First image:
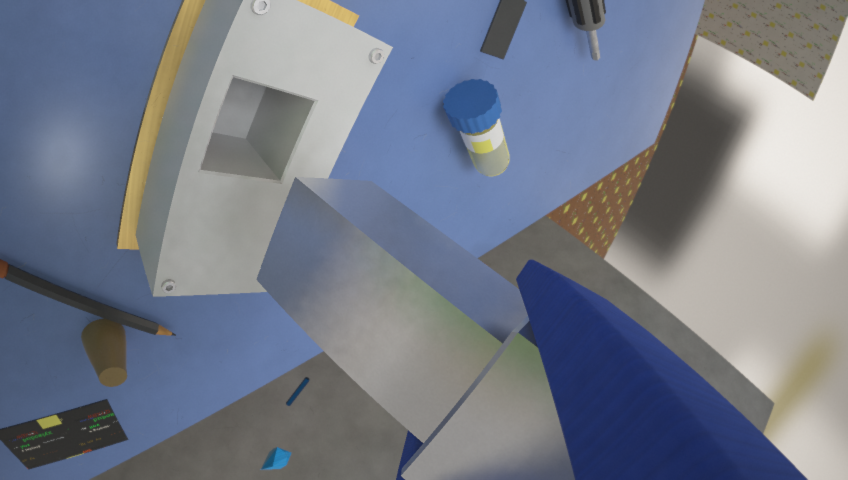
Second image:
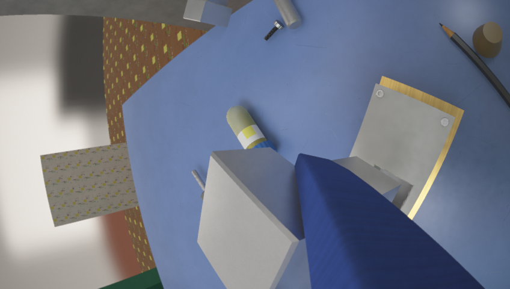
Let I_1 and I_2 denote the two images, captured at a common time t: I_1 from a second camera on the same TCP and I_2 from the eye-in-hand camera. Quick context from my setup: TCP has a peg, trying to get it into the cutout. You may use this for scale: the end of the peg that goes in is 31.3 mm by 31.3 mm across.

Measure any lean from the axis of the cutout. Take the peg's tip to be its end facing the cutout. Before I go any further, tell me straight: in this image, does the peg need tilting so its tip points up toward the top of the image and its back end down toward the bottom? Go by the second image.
Yes
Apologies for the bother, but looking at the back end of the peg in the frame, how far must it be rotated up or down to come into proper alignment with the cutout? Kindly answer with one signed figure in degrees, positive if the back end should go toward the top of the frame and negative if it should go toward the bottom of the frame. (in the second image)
-3°
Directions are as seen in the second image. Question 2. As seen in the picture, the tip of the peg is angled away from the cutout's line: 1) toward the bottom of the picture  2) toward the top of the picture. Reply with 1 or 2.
1
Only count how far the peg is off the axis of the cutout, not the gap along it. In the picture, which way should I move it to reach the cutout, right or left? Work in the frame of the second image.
right
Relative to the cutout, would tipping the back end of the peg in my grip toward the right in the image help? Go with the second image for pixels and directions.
Yes
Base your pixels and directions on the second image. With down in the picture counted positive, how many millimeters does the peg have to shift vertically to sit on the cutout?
12 mm
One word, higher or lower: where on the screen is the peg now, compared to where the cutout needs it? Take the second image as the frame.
higher
